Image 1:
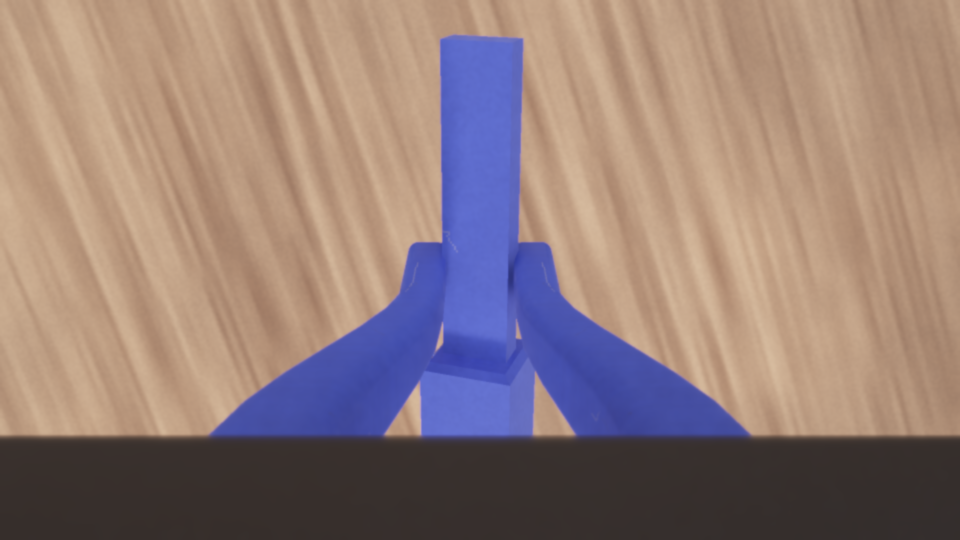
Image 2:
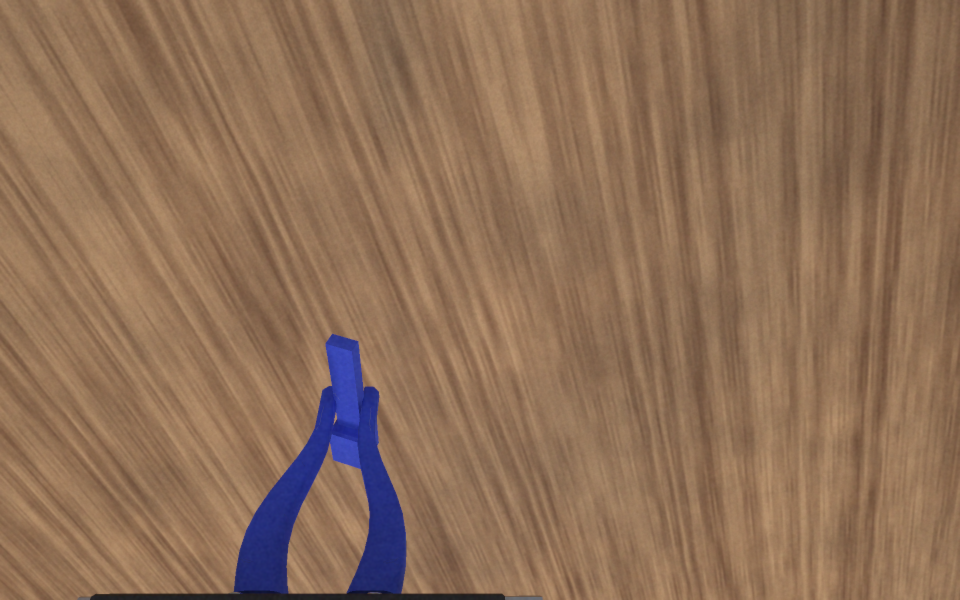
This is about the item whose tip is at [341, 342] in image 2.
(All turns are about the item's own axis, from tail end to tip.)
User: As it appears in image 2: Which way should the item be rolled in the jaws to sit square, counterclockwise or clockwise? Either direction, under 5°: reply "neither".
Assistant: counterclockwise
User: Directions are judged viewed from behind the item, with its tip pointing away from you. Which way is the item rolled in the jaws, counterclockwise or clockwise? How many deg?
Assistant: 19.0° counterclockwise
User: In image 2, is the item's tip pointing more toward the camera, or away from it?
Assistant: toward
